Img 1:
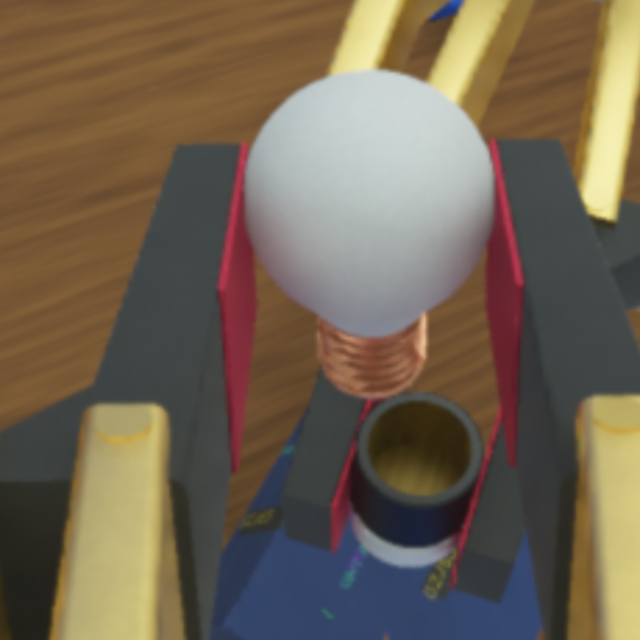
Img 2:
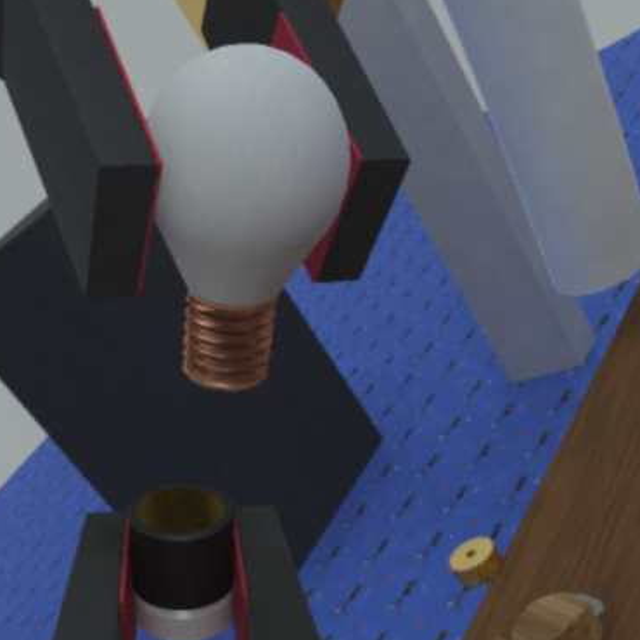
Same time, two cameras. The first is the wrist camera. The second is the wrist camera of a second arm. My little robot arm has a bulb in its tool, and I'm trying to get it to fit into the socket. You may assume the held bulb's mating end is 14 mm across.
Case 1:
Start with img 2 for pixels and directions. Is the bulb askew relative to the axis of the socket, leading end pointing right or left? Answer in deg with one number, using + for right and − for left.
-5

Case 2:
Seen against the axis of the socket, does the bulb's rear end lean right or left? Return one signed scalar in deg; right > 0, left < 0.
5

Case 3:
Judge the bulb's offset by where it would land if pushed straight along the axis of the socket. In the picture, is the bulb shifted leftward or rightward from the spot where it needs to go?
It's shifted rightward.

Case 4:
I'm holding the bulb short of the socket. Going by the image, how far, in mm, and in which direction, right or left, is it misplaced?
8 mm, right

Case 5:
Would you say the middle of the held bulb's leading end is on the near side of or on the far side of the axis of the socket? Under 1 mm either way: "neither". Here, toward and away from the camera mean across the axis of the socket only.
Far side

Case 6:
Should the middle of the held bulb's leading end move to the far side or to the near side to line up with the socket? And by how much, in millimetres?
Near side, 2 mm

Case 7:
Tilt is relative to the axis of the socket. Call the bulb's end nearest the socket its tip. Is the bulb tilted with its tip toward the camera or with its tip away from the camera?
It's tilted 4° with its tip away from the camera.
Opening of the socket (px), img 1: (419, 447)
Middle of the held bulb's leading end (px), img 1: (372, 358)
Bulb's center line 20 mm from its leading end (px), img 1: (370, 260)
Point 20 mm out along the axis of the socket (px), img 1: (431, 379)
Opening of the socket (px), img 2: (180, 509)
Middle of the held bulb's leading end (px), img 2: (224, 371)
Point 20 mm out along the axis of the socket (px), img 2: (176, 402)
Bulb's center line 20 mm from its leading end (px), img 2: (236, 247)
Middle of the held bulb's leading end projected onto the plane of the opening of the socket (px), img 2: (225, 502)
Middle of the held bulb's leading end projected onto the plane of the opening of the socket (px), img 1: (363, 442)
